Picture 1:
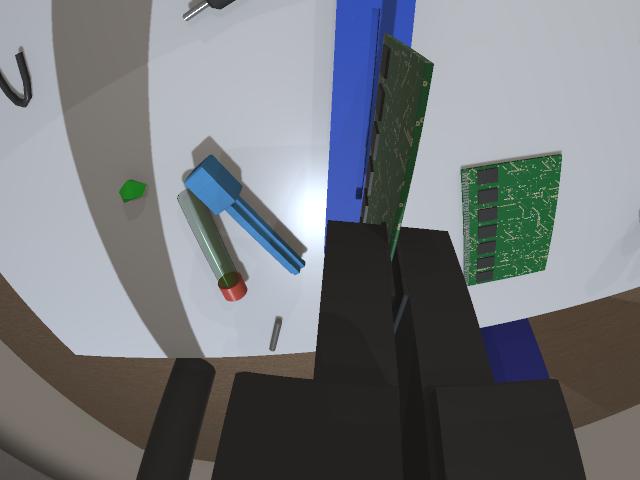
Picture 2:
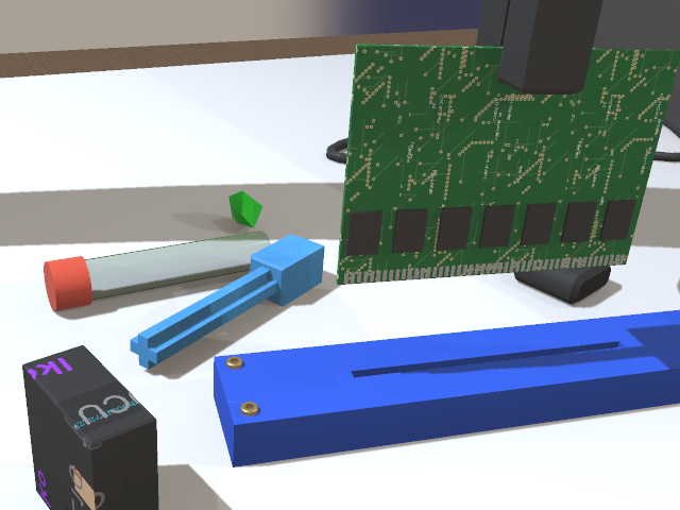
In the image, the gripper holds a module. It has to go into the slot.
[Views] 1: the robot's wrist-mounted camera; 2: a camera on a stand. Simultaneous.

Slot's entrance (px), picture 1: (367,111)
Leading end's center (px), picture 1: (370,154)
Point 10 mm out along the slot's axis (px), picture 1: (368,117)
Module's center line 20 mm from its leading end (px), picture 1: (374,178)
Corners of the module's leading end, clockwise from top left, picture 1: (383,40), (387,40), (359,243), (355,243)
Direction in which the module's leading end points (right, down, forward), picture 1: [0.07, -0.62, 0.78]
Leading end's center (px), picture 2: (488,273)
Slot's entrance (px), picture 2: (495,358)
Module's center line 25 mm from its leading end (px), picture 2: (501,198)
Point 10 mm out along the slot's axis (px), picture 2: (500,332)
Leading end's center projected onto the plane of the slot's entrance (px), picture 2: (472,361)
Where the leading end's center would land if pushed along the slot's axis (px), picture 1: (366,128)
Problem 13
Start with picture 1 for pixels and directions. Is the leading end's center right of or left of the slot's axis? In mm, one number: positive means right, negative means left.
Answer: -1.9
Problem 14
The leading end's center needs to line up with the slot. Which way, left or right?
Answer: Right
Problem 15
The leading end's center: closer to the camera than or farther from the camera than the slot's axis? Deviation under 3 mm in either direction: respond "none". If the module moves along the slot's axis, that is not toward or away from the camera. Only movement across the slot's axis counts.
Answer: Farther
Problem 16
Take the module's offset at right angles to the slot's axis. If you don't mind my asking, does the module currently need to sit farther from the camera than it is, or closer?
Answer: closer
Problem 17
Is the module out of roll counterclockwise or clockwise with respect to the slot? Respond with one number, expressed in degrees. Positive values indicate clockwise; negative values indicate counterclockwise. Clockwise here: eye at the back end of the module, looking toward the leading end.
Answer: 1
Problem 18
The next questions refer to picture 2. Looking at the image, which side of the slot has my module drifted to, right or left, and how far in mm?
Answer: Left, 7.1 mm
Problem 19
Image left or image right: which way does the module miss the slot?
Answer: Image left
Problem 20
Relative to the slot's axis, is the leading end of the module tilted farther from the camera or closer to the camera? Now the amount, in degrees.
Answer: 0 deg
